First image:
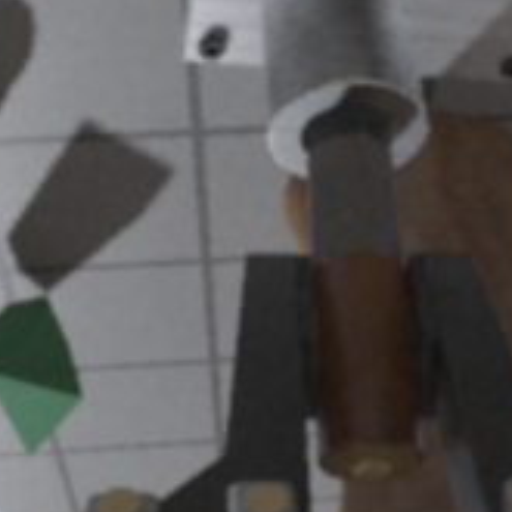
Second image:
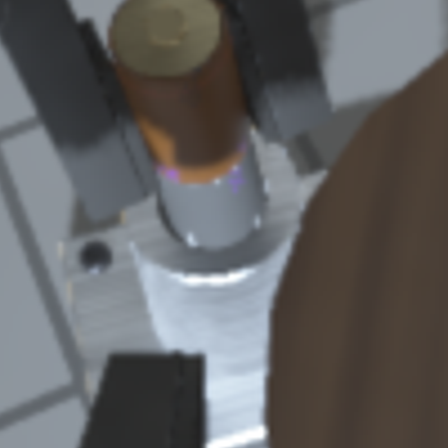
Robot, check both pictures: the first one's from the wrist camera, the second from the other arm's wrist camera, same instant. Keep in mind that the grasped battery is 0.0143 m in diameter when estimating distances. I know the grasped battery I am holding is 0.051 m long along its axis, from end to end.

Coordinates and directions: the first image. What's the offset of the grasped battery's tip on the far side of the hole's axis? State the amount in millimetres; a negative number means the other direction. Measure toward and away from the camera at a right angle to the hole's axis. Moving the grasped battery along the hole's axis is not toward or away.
2.5
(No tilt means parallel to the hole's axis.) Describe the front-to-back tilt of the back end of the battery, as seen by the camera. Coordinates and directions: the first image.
Leaning away from the camera
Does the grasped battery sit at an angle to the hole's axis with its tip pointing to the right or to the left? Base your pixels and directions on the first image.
Right
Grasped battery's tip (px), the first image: (349, 157)
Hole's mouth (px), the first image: (348, 135)
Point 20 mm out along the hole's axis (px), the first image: (362, 237)
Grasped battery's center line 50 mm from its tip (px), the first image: (370, 463)
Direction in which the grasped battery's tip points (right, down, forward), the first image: [-0.03, -0.71, 0.71]
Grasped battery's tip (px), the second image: (217, 204)
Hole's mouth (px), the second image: (212, 198)
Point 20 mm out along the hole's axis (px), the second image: (199, 130)
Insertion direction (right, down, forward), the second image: [0.00, 0.59, 0.81]
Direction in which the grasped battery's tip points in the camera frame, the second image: [0.03, 0.54, 0.84]
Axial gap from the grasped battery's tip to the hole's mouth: 2.6 mm
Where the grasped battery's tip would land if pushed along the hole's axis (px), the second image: (218, 212)
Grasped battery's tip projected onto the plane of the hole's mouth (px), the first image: (347, 145)
